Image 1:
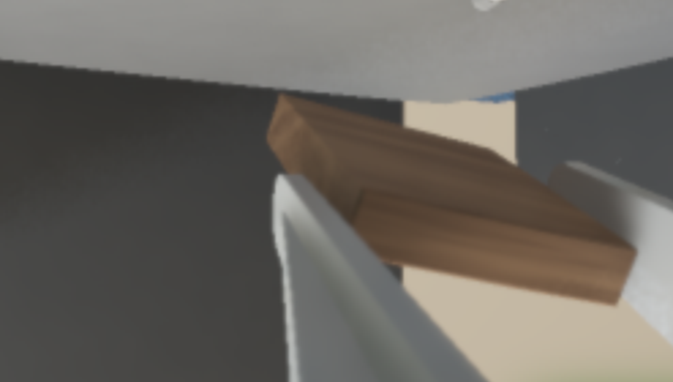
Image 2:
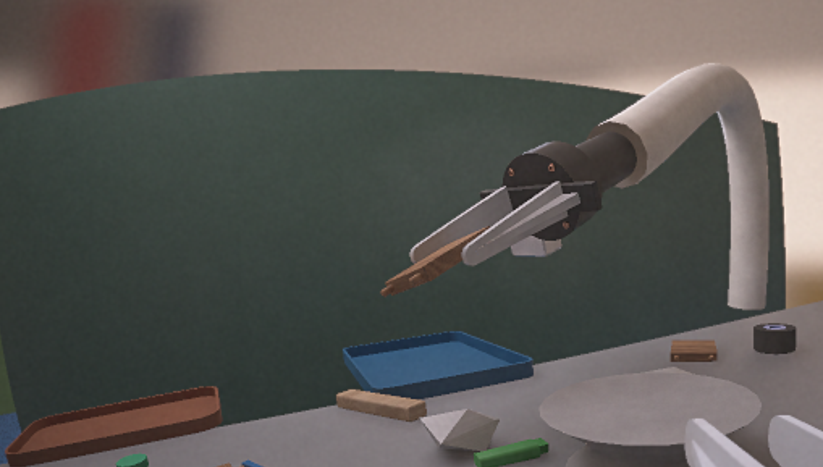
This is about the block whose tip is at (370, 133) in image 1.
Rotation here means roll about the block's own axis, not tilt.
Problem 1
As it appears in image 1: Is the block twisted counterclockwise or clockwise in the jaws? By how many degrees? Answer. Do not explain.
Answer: 15° clockwise

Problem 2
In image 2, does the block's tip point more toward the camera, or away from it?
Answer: Toward
